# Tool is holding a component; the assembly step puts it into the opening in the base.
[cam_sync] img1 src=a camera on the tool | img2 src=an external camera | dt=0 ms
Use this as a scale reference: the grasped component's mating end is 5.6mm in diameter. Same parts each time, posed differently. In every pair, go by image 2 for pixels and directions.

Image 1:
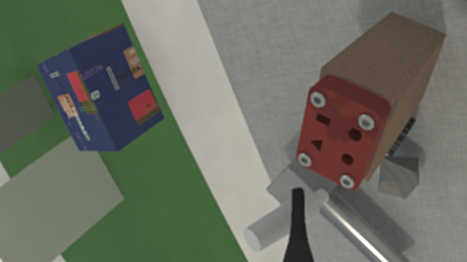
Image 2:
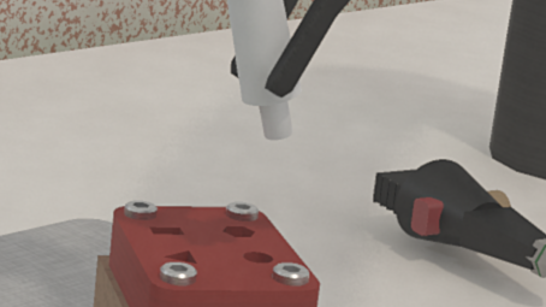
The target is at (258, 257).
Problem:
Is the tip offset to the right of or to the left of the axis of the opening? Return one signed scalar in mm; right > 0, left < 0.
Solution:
+1.3
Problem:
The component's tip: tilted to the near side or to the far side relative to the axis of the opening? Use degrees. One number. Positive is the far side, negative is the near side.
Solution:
+5
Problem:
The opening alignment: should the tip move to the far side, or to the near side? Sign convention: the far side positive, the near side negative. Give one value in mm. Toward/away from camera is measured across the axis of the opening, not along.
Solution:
-0.7
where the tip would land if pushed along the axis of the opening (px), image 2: (264, 257)

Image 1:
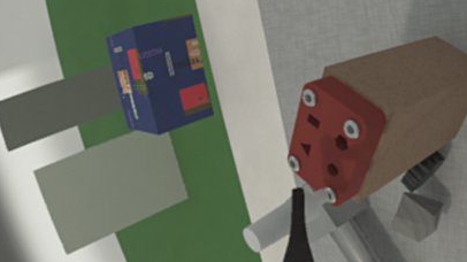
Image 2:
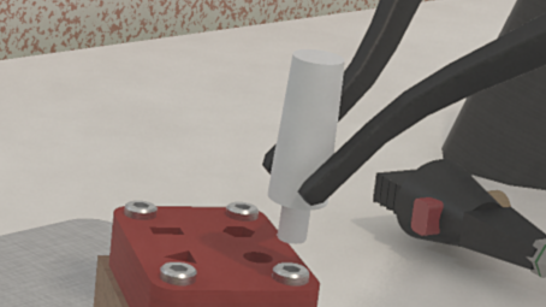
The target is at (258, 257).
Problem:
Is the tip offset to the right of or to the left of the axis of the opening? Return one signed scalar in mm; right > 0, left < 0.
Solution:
+6.0
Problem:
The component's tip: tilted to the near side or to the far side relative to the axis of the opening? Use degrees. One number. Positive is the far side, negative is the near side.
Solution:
+2
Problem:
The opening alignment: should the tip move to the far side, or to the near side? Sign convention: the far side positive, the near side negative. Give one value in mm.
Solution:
+5.2
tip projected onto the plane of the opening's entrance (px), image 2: (287, 271)

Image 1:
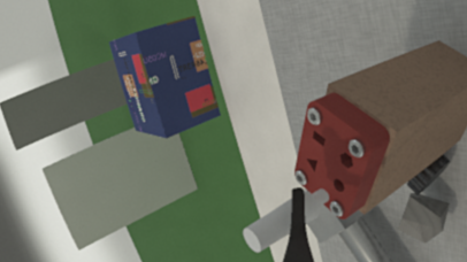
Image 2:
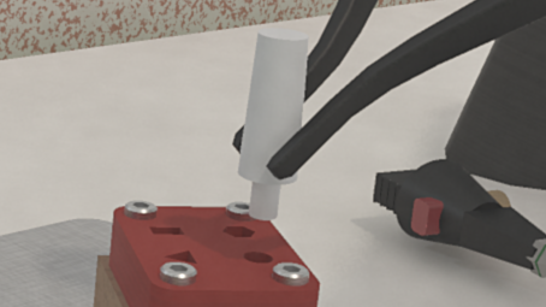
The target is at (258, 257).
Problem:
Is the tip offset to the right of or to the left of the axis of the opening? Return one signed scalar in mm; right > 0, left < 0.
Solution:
0.0
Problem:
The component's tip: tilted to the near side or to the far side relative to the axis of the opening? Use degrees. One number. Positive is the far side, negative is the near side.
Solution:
0
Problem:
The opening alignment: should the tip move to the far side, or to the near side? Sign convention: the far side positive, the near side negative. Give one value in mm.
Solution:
0.0
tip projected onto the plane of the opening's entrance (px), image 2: (258, 257)

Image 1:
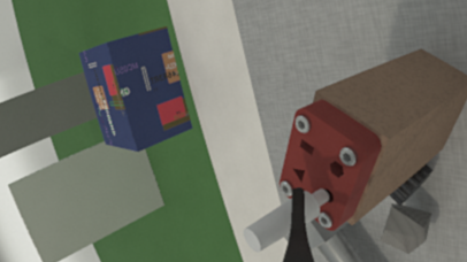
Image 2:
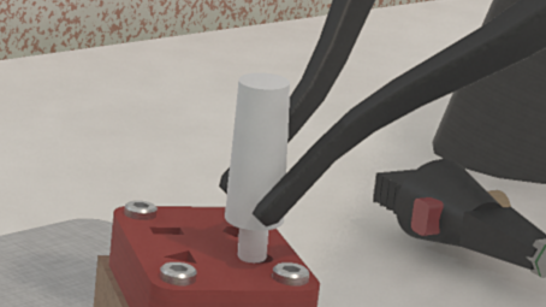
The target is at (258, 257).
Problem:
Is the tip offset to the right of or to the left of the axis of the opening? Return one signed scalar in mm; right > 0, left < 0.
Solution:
-1.2
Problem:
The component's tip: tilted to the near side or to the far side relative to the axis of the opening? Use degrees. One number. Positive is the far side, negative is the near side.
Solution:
+5
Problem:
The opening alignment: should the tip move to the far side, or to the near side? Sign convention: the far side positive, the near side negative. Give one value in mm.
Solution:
+1.0
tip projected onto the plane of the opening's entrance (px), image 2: (251, 258)
